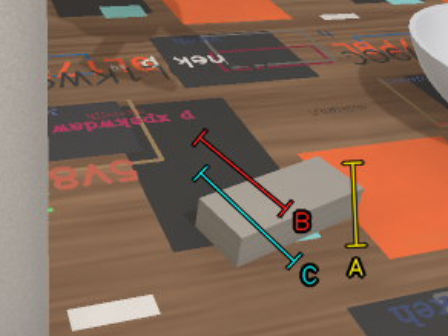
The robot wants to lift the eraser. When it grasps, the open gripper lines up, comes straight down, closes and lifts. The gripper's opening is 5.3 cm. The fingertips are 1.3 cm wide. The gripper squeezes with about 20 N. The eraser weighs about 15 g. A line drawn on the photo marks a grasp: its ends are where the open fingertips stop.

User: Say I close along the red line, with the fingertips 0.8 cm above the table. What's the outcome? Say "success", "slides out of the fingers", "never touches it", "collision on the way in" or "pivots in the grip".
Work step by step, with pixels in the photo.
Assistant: Open fingertips: (199, 137) and (285, 208)
Way in: a finger hits the eraser at (303, 195).
Answer: collision on the way in
